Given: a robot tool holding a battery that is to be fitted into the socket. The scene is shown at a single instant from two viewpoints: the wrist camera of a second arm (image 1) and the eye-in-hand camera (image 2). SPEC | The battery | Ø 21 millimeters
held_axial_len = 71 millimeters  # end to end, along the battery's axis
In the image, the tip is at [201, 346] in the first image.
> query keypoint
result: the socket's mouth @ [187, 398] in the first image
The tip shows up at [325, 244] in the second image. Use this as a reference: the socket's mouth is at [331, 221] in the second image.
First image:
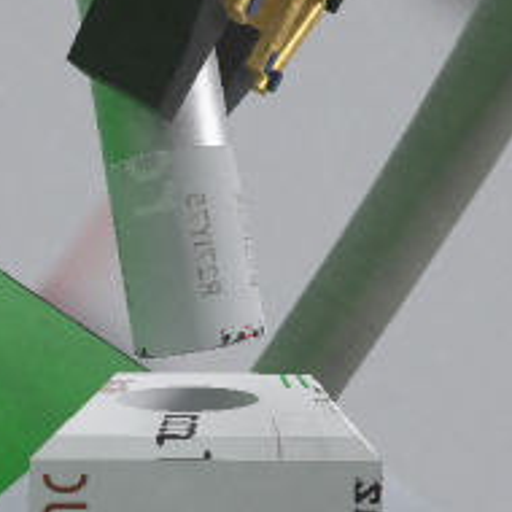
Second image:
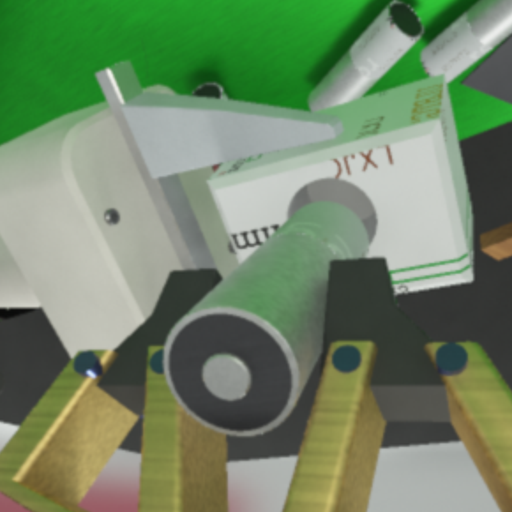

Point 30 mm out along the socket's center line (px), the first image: [188, 208]
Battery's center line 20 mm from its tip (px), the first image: [179, 221]
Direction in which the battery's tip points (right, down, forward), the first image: [0.17, 0.98, -0.10]
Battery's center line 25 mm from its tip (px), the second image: [301, 276]
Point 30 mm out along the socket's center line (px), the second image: [307, 279]
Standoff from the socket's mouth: 0.008 m
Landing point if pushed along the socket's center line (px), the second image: [331, 229]
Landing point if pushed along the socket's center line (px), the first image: [201, 398]

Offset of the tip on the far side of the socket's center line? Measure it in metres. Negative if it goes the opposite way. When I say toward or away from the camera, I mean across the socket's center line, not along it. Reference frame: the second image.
0.002

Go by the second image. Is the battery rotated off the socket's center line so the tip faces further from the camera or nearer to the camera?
Further

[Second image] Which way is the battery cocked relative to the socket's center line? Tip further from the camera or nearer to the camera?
Further

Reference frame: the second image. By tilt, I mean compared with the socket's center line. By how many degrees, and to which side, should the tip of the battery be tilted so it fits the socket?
5° to the left

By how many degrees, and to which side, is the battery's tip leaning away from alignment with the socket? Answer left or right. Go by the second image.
5 degrees, right
